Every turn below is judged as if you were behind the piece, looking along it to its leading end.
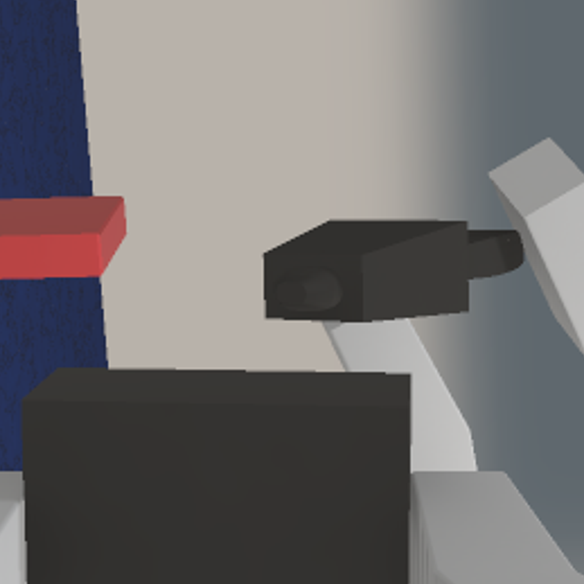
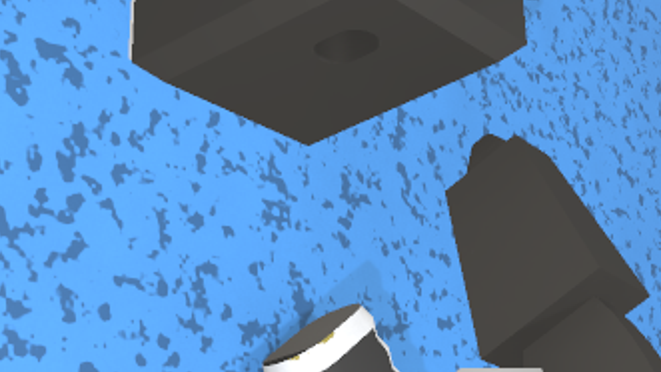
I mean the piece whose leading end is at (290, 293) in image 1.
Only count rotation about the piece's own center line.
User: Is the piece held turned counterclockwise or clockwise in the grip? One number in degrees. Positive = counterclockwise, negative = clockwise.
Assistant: 32
